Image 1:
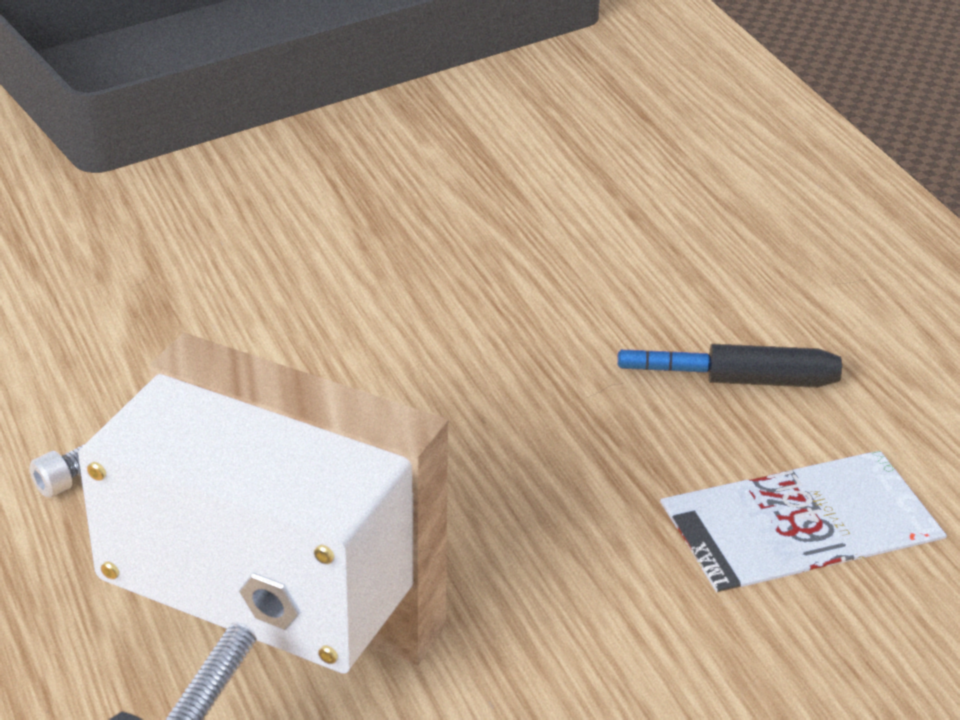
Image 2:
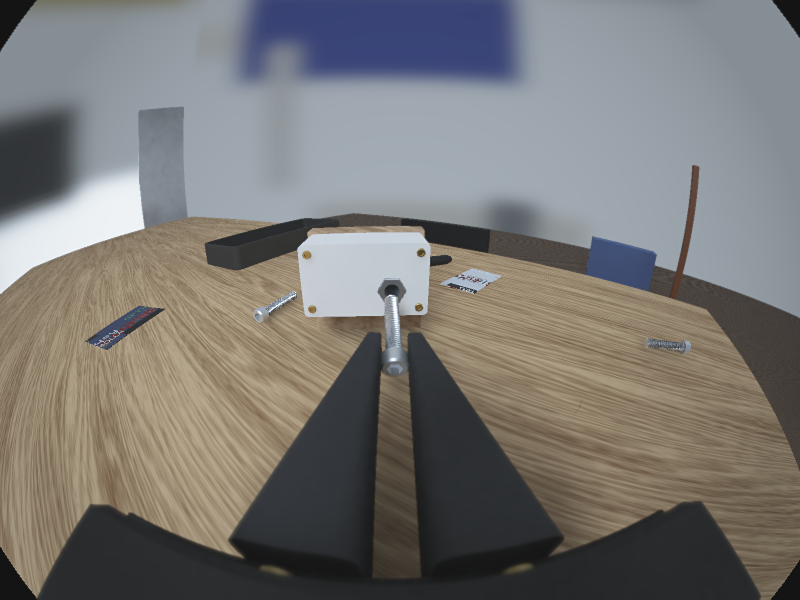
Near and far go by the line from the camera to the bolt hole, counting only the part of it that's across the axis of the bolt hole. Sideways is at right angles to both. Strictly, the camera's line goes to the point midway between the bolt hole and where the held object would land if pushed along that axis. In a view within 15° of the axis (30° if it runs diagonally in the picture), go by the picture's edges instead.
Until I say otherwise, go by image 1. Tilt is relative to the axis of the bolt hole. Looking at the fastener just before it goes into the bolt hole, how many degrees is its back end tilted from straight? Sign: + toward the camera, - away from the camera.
-11°
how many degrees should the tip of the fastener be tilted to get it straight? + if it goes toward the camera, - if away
-11°
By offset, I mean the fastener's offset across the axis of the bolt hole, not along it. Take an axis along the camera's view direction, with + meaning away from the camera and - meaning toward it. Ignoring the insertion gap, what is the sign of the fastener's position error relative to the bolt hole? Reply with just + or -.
+
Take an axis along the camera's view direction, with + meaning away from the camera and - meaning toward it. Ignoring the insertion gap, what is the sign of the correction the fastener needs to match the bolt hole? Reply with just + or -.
-
